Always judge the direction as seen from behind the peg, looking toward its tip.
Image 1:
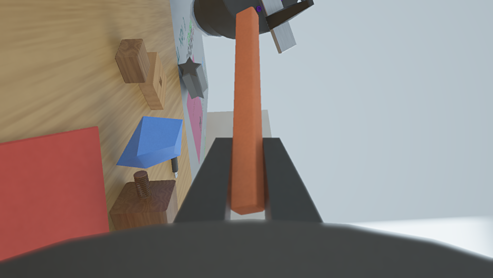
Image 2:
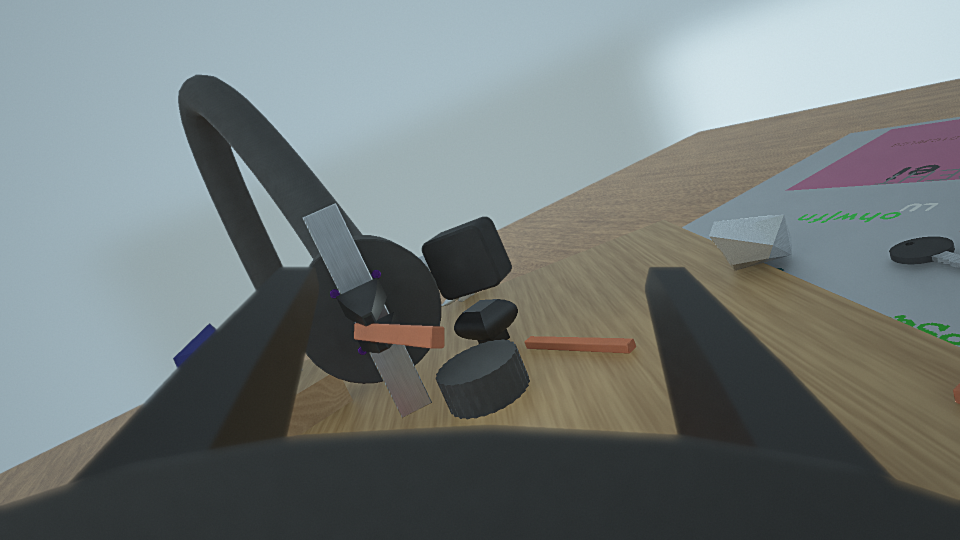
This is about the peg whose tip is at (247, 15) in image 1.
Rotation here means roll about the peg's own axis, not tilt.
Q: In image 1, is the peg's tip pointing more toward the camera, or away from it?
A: away
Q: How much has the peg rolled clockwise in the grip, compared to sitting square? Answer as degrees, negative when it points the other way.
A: -29
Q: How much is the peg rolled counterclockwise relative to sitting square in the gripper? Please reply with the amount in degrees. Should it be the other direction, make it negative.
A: 29
